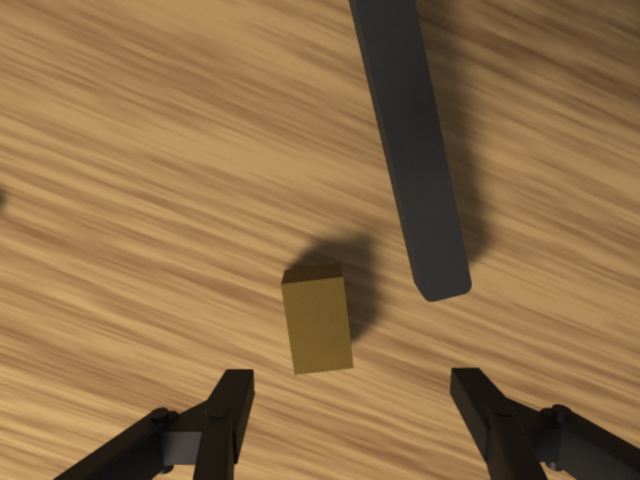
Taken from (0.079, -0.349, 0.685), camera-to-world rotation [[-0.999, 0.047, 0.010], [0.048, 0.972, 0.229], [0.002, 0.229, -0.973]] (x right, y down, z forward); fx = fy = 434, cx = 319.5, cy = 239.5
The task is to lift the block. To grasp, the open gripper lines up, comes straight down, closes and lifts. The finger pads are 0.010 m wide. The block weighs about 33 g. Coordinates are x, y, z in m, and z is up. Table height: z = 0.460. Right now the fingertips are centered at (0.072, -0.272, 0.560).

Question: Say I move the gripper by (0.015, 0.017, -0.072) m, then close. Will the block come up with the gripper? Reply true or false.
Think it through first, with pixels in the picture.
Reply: Open fingertips: (248, 334) and (376, 333)
Their height above the table: 0.028 m
Way in: clear.
Between the pads: nothing. They close 0.004 m short of it.
Answer: false

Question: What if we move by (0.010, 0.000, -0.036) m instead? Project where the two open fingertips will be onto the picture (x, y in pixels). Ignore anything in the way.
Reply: (242, 334) and (399, 333)

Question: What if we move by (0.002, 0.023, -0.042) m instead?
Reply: (268, 377) and (415, 375)
